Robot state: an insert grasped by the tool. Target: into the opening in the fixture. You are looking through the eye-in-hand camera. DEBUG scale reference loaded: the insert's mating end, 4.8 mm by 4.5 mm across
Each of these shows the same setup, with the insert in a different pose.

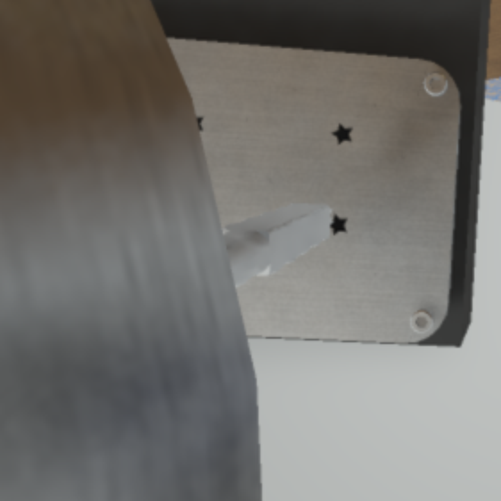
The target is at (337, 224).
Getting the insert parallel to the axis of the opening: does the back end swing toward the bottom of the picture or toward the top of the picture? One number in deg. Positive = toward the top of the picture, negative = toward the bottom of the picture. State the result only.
6.2
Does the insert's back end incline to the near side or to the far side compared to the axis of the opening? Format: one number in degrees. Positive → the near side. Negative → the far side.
3.3
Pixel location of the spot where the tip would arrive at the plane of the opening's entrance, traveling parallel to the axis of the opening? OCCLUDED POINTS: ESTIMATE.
(340, 214)
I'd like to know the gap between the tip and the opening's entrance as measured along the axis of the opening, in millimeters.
12.5 mm

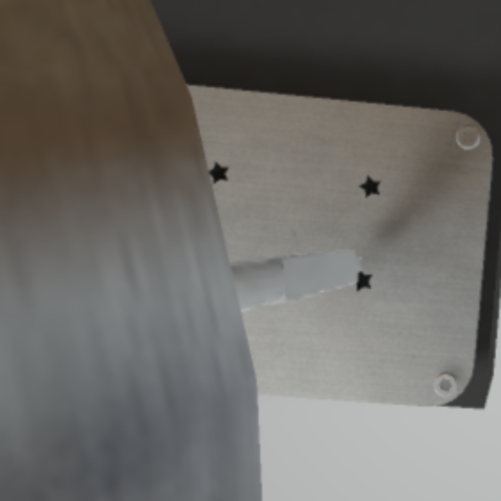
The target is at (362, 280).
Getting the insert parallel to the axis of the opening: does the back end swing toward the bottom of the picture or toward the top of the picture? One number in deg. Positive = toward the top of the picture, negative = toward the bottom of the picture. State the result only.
0.0
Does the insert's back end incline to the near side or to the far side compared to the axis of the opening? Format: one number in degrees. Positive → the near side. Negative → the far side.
0.0
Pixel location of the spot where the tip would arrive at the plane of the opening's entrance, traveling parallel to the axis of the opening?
(359, 263)
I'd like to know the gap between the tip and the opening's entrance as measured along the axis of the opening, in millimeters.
5.3 mm

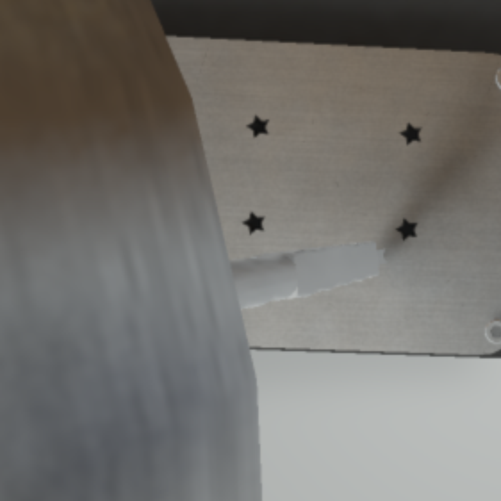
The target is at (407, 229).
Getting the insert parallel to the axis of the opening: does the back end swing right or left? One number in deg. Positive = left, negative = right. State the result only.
-2.8
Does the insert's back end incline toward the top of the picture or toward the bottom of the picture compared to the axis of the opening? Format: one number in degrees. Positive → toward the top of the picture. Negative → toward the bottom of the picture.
-1.4
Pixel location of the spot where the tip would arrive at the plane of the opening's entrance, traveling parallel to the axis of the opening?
(380, 256)
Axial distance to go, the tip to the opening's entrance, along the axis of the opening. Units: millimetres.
Hard to tell from nearly end-on: roughly 0 to 12 mm. A look from the side would help.

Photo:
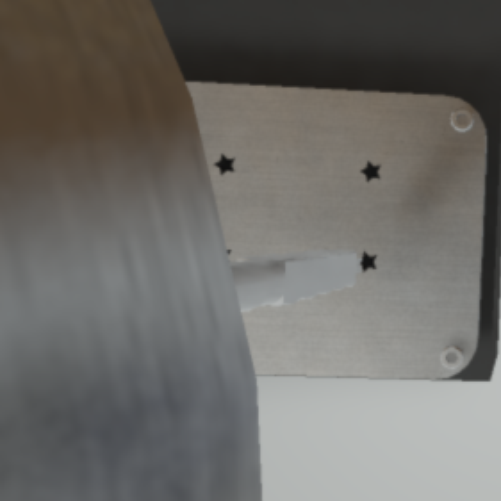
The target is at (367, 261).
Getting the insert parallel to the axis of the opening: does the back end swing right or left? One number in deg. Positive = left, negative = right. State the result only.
0.0
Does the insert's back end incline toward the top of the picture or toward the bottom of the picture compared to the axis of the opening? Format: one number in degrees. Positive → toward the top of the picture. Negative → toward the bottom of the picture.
0.0
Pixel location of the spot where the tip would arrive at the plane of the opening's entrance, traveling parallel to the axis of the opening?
(367, 261)
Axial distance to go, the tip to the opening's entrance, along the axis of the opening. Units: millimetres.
Hard to tell from nearly end-on: roughly 5 to 21 mm. A look from the side would help.

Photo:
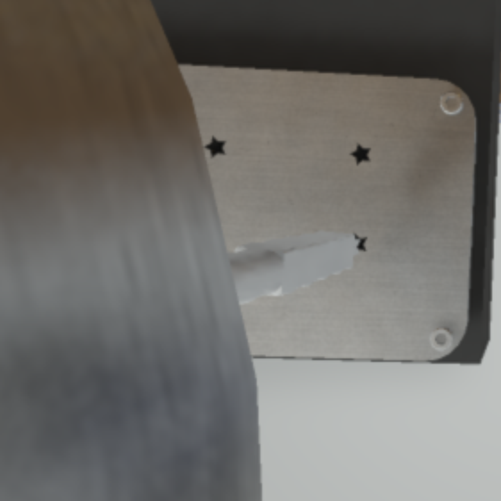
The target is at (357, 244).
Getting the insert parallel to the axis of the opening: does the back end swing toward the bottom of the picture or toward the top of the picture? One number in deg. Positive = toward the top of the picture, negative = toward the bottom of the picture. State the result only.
3.2
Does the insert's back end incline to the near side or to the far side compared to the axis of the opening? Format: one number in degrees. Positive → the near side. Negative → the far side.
0.2
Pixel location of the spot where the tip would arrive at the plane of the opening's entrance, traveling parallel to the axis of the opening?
(366, 244)
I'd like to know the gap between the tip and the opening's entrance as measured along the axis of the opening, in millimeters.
12.7 mm

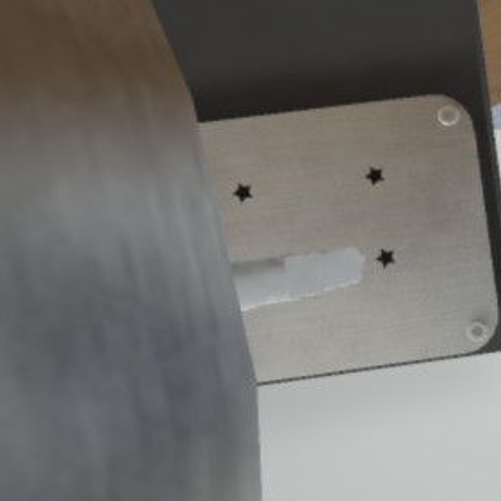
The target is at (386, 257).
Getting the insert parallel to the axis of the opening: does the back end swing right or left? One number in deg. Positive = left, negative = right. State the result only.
-0.1
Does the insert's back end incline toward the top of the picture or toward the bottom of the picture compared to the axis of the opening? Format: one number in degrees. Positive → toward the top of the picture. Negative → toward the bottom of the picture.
-0.1
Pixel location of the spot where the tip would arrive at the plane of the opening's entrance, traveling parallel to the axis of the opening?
(385, 258)
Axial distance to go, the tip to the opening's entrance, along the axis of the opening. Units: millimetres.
Hard to tell from nearly end-on: roughly 18 to 35 mm. A look from the side would help.

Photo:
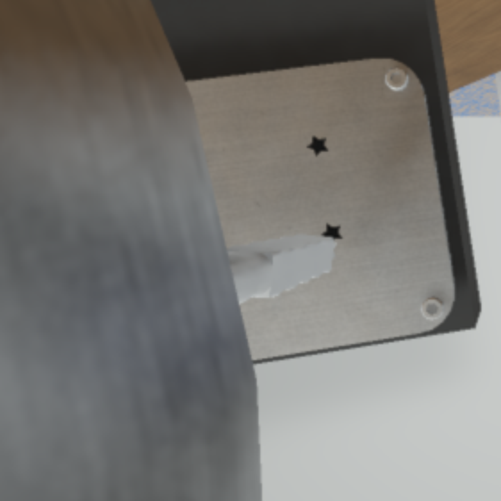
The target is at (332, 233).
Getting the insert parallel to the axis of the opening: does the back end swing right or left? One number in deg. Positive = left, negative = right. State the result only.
2.5
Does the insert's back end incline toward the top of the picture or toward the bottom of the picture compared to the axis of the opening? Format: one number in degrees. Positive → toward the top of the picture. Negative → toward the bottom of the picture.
-1.4
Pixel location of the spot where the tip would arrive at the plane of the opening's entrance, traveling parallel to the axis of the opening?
(346, 245)
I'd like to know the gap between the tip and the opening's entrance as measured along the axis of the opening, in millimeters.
15.6 mm

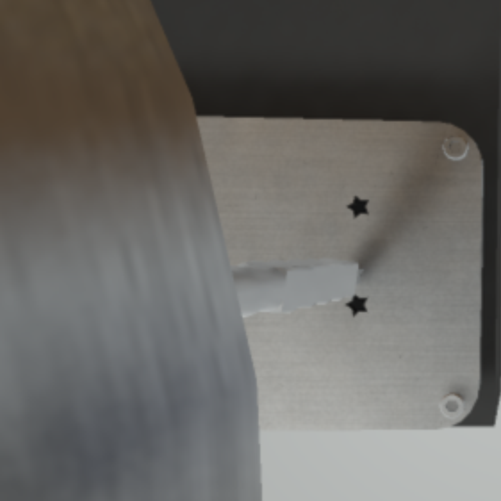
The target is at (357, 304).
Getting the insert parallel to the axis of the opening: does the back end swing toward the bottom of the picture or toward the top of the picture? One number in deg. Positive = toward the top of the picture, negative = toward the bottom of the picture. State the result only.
-1.7
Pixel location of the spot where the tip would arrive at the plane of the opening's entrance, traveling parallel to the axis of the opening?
(353, 275)
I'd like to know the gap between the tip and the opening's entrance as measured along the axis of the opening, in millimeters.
0.2 mm
